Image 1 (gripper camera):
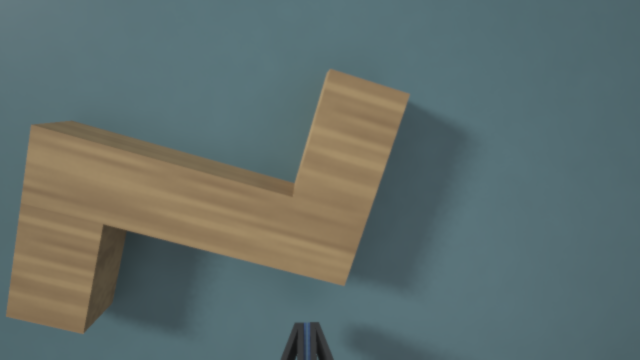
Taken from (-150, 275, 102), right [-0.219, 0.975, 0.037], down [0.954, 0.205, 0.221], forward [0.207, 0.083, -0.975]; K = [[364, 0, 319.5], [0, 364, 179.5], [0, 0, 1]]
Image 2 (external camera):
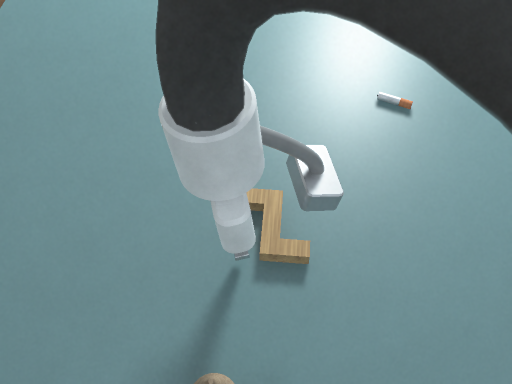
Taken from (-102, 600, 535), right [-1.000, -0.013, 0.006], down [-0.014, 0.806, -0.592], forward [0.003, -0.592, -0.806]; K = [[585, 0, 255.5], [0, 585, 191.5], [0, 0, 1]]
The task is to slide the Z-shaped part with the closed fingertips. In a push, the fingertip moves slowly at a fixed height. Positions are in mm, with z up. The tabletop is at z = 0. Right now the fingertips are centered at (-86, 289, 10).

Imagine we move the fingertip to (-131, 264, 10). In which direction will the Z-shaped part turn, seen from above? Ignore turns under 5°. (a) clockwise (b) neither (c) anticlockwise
c
